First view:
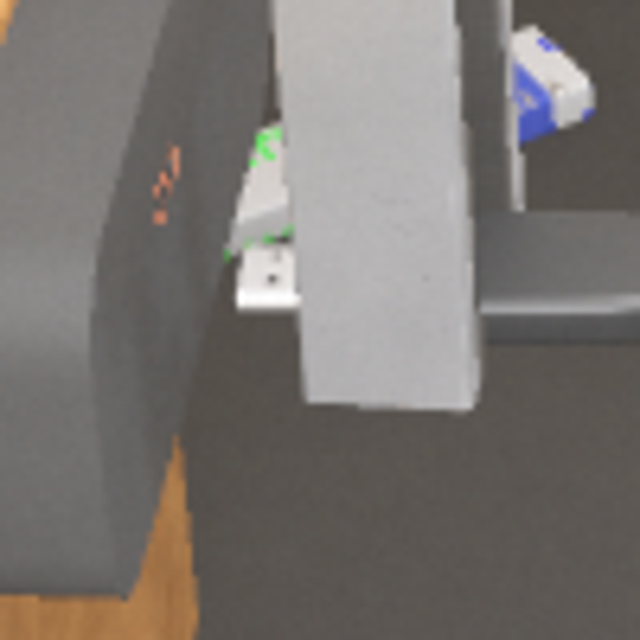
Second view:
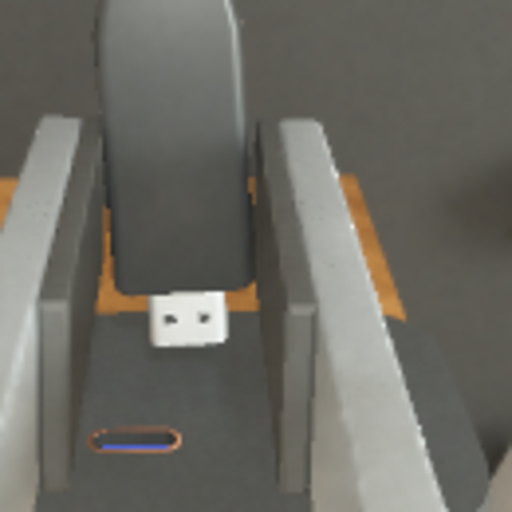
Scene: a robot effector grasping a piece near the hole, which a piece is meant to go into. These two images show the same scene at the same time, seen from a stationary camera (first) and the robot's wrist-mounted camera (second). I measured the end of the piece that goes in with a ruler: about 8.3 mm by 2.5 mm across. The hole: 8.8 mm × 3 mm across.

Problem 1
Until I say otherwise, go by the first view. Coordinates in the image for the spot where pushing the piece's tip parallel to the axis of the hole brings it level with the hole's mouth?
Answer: (160, 275)
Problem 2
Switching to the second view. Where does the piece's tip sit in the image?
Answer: (189, 340)
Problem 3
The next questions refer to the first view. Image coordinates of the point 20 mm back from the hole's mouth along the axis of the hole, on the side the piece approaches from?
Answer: (377, 190)
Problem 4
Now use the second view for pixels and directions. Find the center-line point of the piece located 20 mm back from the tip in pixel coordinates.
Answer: (177, 167)
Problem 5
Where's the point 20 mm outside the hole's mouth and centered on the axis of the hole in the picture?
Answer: (130, 263)
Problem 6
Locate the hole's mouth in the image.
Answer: (134, 440)
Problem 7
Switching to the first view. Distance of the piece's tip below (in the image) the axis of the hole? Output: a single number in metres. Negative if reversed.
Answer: +0.0087
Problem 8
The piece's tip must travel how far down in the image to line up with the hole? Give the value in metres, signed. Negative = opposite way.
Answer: -0.0087
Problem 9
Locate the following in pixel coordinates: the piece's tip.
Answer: (240, 278)
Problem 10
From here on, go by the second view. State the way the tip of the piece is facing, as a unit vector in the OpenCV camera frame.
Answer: [0.06, 0.97, 0.22]
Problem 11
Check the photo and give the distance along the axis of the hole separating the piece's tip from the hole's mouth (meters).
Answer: 0.0076
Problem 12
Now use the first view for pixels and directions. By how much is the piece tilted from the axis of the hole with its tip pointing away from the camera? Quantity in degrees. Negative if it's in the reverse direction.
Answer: -2
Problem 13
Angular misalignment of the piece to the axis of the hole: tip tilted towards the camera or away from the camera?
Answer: towards
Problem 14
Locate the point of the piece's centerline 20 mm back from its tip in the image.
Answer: (453, 278)
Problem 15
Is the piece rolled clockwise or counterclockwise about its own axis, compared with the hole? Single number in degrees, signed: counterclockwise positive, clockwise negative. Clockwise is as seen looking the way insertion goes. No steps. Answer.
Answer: 0
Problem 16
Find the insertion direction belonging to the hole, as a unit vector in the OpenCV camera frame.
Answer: [-1.00, -0.03, 0.08]
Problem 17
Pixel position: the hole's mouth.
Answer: (165, 182)
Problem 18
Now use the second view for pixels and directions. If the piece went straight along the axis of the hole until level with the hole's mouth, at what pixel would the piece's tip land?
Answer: (189, 402)
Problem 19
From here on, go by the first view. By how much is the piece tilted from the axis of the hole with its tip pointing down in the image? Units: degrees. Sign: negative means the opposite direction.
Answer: +2
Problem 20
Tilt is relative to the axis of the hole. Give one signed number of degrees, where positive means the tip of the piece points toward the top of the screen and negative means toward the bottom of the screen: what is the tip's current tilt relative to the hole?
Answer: -2
